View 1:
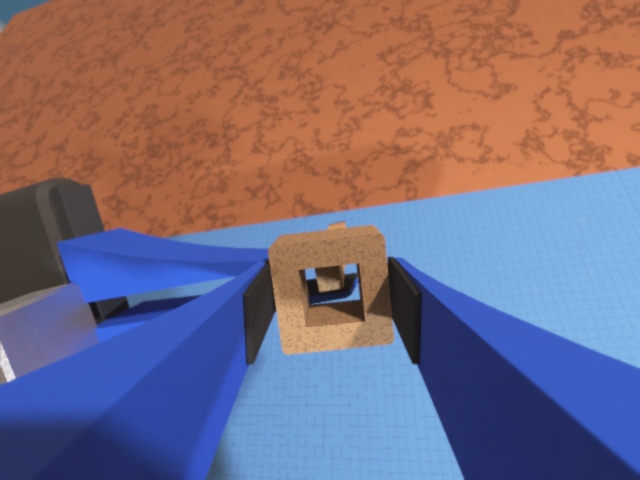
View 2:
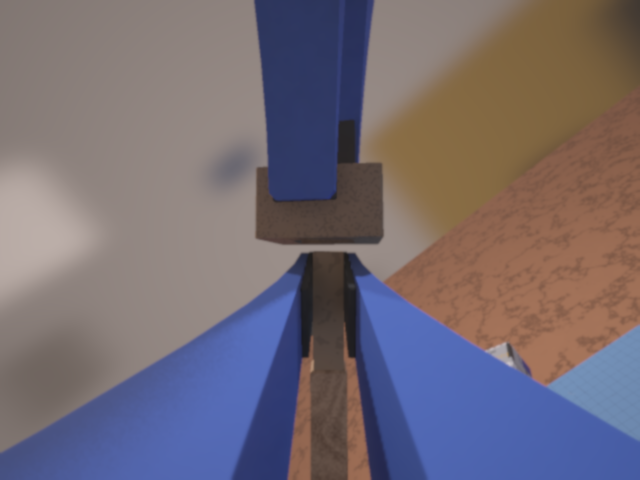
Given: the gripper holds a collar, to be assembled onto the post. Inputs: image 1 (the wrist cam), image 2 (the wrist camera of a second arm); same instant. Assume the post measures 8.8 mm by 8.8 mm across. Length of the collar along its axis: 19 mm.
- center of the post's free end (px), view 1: (329, 278)
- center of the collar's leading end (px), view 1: (331, 277)
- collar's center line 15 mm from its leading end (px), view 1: (332, 291)
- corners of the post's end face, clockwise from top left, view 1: (314, 269), (338, 264), (343, 287), (319, 292)
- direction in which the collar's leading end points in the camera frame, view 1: [0.03, -0.15, 0.99]
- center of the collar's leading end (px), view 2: (324, 241)
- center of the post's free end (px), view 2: (328, 251)
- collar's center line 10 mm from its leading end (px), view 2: (324, 209)
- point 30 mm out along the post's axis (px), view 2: (327, 152)
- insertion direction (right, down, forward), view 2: [0.00, 1.00, -0.03]
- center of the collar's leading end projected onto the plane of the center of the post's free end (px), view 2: (324, 251)
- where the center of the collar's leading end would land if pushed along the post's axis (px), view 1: (332, 275)
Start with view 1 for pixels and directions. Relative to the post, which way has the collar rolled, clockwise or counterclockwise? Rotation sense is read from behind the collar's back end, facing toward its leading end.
clockwise
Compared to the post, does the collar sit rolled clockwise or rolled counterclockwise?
clockwise
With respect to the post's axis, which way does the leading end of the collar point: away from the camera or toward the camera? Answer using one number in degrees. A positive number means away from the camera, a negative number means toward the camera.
+1.2
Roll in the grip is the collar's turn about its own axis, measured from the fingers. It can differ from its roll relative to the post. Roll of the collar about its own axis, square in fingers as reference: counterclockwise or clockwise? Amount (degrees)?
counterclockwise, 5.9 degrees
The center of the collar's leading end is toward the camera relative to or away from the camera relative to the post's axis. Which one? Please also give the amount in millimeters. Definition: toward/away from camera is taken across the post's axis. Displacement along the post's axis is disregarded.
toward, 1 mm
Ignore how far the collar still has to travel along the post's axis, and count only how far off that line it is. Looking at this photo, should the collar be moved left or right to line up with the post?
It should be moved left.
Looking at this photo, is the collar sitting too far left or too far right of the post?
It's sitting too far right.
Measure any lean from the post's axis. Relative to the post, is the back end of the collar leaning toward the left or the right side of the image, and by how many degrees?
Toward the right side, 3.0 degrees
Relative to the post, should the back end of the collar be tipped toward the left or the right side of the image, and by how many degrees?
Toward the left side, 3.0 degrees
